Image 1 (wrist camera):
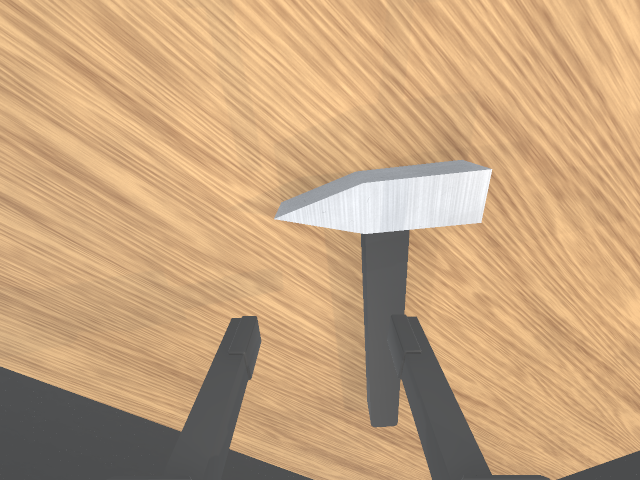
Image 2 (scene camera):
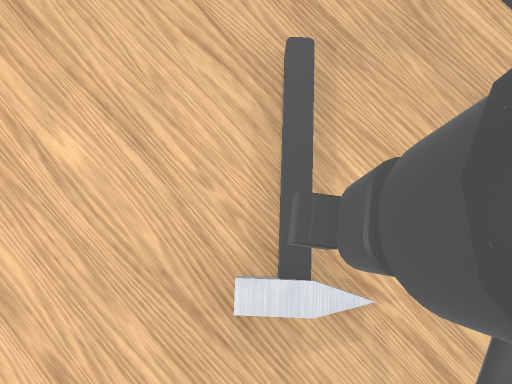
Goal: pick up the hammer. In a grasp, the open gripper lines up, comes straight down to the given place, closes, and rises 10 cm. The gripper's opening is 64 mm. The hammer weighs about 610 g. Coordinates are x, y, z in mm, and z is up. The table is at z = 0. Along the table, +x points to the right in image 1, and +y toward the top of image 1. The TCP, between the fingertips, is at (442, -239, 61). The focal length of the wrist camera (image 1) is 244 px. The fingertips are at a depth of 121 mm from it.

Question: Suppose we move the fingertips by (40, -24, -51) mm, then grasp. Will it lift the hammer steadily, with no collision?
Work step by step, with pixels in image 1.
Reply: Open fingertips: (334, 297) and (422, 297)
Their height above the table: 10 mm
Way in: clear.
The fingers overlap it by 11 mm from their tips.
Width at the pads: 26 mm
Once gripped, the pads press on it head-on.
Weight: about 610 g
Center of mass: (390, 219), 62 mm horizontally from the middle of where it's gripped
That's more twist than the pads can resist.
Answer: No.
